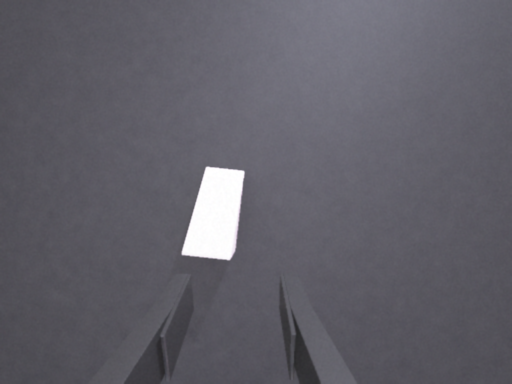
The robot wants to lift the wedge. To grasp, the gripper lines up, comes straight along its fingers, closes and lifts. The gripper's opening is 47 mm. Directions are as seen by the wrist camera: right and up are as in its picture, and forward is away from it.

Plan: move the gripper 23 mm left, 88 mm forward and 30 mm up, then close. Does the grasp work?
Yes

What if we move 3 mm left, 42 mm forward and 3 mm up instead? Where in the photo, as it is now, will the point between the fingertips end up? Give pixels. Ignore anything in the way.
(236, 263)

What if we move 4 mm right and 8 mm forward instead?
(243, 286)

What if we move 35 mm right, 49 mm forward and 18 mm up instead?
(289, 240)
